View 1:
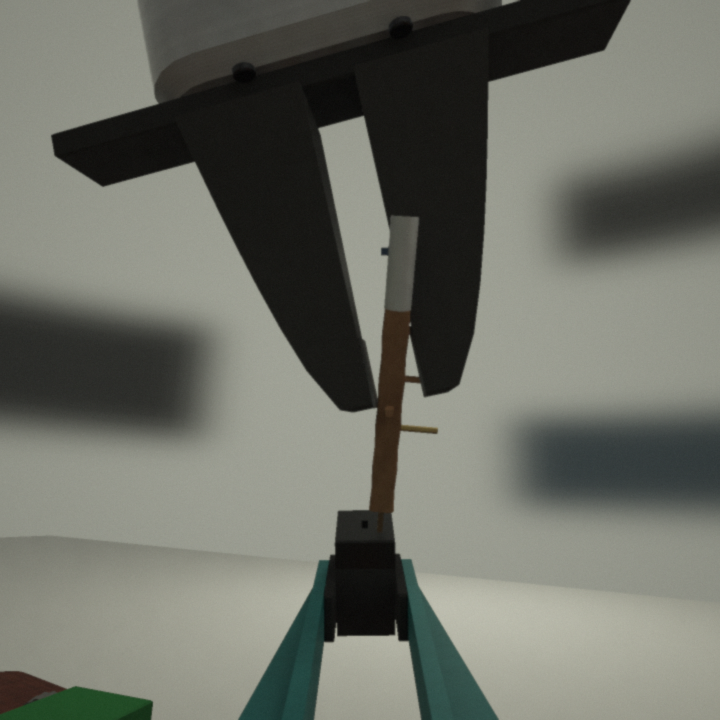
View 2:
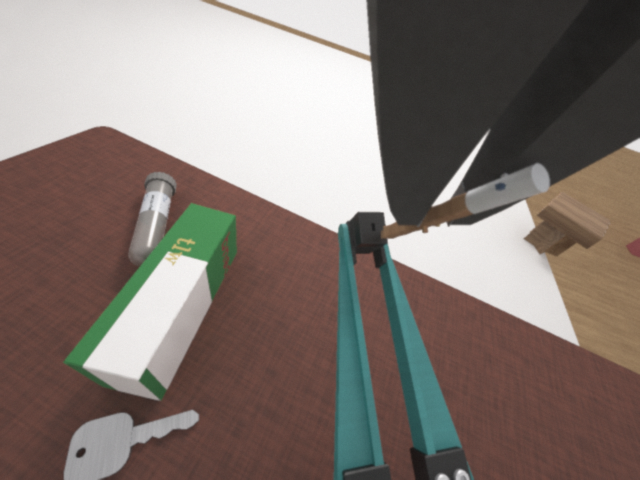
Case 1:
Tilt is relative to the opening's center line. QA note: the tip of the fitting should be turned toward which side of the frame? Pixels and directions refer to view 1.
Right
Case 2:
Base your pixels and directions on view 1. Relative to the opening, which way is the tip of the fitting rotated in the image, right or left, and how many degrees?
Left, 4 degrees
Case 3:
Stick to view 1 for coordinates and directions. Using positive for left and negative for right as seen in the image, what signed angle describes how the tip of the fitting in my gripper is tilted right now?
4°
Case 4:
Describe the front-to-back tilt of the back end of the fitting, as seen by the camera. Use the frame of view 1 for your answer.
Leaning toward the camera
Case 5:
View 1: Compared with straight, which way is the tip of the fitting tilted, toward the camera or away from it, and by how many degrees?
Away from the camera, 6°
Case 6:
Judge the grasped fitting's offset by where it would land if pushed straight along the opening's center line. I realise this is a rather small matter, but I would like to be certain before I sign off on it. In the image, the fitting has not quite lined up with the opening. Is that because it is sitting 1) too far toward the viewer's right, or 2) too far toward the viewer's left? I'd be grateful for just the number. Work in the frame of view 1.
1
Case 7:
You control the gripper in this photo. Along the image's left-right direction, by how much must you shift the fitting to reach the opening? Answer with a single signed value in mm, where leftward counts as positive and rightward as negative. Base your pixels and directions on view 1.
+3.6 mm
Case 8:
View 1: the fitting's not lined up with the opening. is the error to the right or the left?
to the right
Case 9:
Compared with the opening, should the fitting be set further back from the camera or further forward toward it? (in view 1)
Further back
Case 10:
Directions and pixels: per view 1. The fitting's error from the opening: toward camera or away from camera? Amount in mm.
Toward camera, 4.3 mm.
